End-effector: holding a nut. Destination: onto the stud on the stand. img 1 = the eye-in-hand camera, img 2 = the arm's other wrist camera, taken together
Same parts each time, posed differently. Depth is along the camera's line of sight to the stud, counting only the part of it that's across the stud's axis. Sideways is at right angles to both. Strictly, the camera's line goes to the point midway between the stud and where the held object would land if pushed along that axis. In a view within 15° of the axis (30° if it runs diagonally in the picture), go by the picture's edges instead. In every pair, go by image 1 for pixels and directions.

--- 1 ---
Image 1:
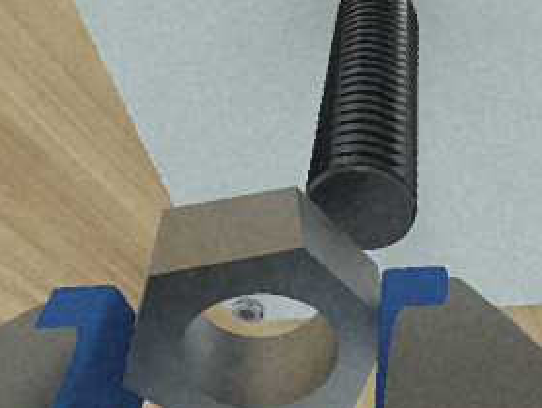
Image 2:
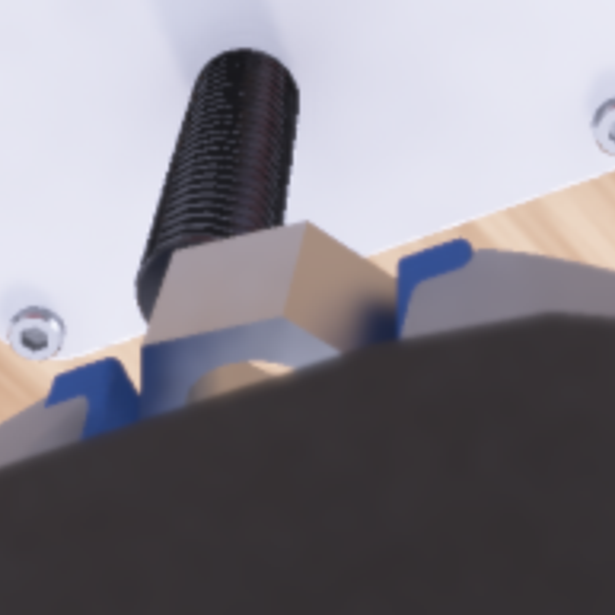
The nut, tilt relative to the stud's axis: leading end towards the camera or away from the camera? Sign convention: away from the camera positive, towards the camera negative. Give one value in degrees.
13

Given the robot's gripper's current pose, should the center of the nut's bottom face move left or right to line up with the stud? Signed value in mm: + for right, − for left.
8.5

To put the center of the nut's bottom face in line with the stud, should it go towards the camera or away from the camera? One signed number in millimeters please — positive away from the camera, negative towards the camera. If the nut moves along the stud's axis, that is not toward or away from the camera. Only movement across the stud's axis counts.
-2.9

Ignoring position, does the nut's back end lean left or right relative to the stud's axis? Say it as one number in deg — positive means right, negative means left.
8

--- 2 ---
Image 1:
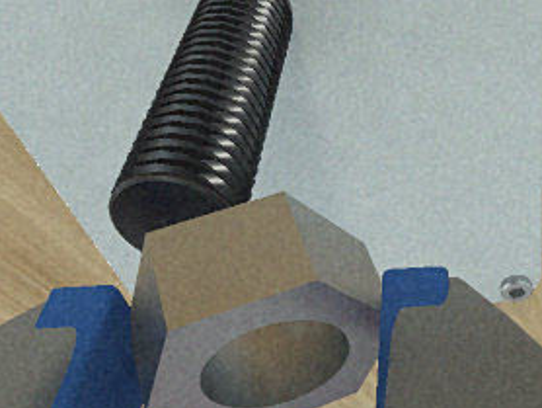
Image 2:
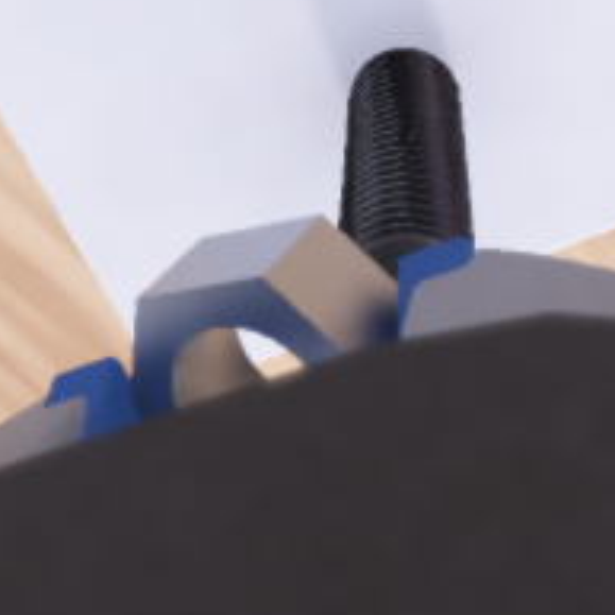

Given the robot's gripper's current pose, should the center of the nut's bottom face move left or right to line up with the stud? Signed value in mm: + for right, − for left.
-7.5

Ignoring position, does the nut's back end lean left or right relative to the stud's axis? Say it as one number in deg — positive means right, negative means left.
21

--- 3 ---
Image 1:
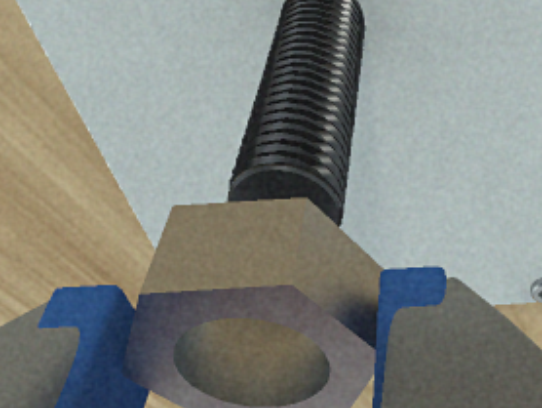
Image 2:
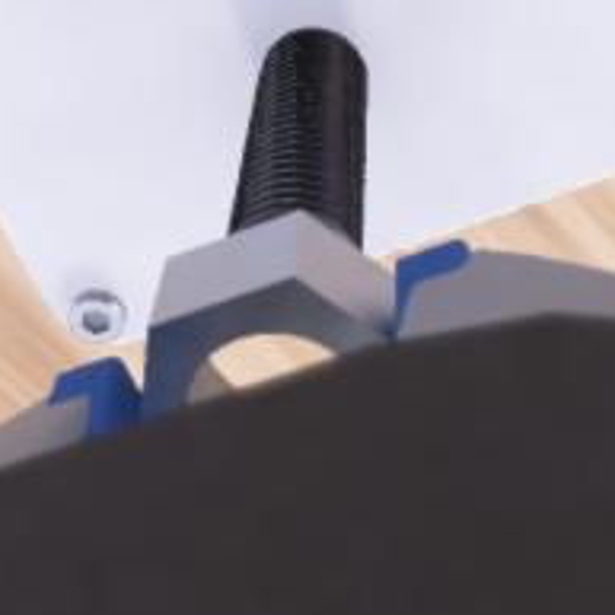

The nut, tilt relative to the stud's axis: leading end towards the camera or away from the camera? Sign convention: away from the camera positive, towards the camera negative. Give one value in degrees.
0

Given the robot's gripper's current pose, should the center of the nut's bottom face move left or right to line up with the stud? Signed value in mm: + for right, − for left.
0.0

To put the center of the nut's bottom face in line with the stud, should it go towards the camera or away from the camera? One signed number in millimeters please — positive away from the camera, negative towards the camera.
0.0

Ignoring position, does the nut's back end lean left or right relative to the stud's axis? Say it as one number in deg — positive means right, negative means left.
0

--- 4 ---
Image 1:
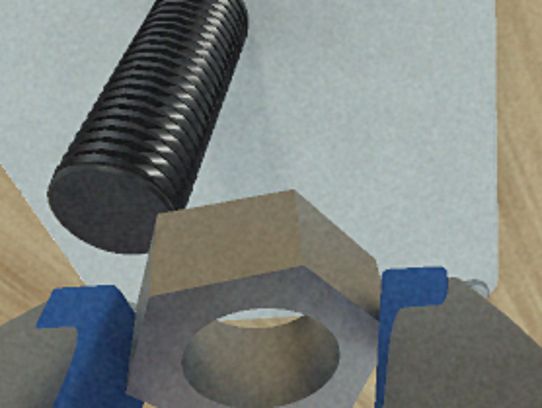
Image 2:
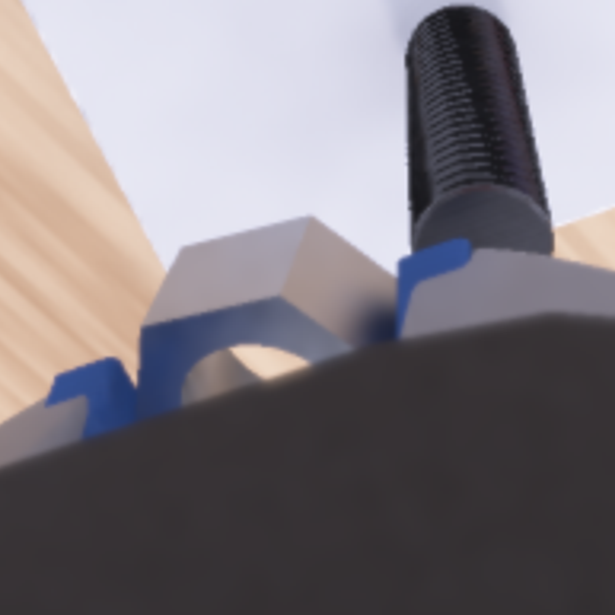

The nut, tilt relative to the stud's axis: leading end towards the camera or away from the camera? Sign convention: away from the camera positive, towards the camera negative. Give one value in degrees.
8

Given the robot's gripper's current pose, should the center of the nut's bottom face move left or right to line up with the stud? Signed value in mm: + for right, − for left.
-14.0

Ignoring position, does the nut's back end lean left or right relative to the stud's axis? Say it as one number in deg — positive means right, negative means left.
9

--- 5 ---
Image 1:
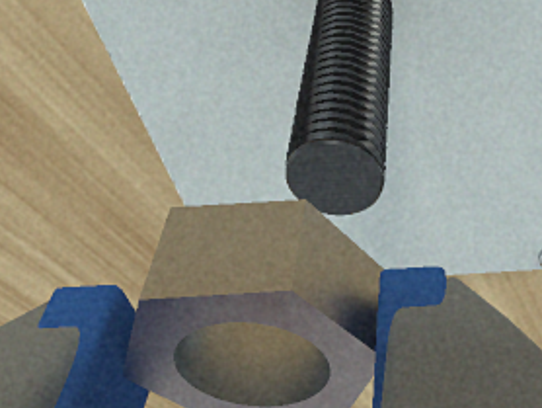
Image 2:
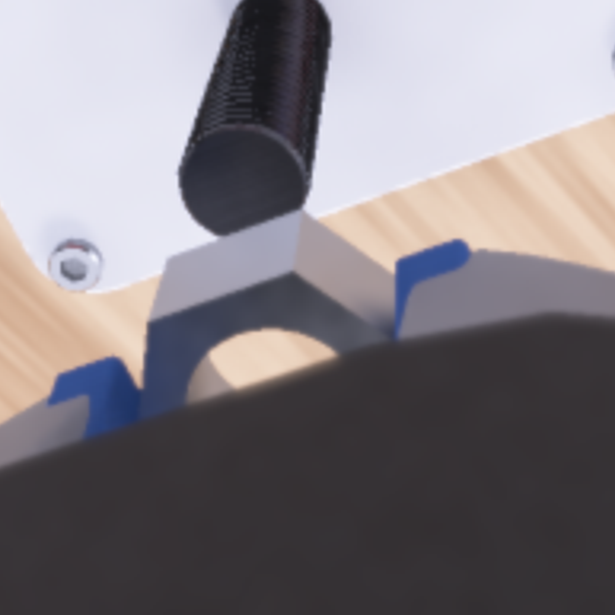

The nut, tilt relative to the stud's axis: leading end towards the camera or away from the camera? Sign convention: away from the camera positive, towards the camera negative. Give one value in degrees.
0

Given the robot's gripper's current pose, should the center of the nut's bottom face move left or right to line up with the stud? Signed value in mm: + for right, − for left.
4.9

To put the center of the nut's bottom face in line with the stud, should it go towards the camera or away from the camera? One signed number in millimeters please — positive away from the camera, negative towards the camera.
3.9

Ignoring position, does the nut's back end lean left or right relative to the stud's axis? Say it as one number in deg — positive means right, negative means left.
0

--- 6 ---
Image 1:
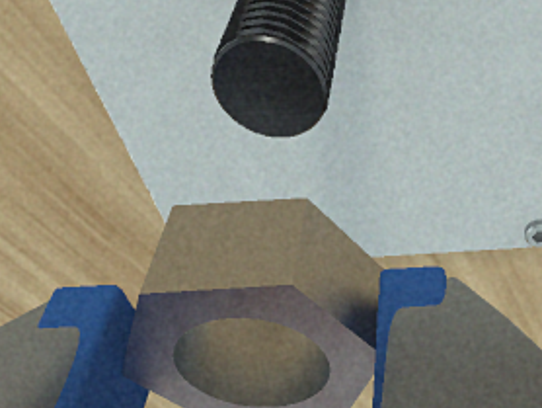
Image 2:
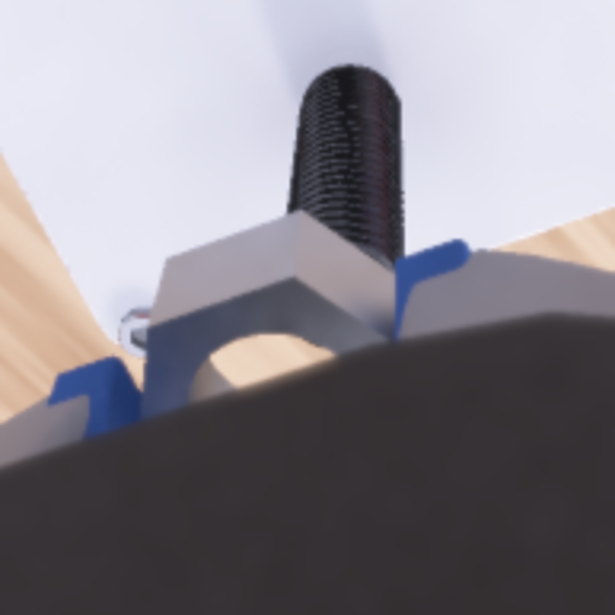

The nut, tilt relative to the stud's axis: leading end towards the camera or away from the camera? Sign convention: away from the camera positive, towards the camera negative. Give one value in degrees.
0

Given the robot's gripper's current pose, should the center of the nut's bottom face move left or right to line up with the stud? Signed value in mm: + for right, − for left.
-4.2

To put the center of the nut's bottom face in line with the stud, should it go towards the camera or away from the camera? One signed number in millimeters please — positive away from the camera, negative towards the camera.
-7.6

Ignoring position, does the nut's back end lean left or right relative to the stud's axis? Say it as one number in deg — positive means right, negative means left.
0
